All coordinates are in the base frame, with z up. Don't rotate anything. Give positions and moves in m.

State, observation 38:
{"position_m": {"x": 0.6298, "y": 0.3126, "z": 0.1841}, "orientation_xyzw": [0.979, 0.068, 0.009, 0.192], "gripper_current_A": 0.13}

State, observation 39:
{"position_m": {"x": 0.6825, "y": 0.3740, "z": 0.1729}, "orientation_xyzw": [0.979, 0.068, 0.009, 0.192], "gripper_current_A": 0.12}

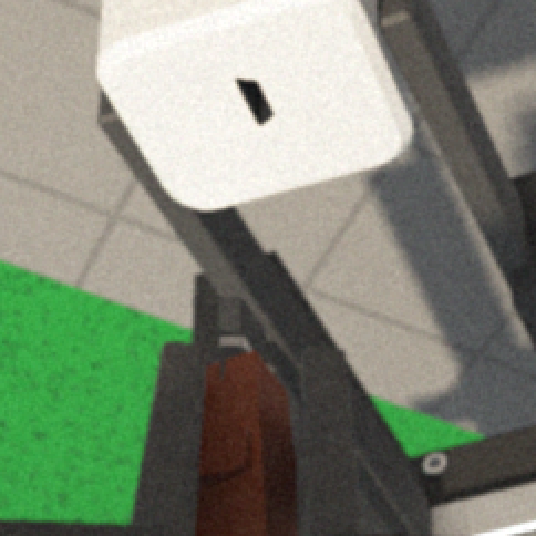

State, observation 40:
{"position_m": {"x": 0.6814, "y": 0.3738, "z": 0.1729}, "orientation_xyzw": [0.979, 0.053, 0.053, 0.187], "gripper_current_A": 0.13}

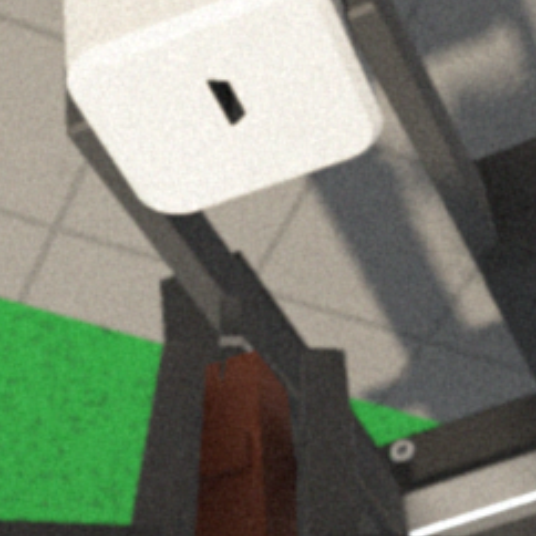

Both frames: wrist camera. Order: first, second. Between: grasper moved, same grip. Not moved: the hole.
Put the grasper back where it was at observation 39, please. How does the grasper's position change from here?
{"x": 0.0011, "y": 0.0002, "z": 0.0000}
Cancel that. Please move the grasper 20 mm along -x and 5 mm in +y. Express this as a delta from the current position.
{"x": -0.0200, "y": 0.0050, "z": 0.0000}
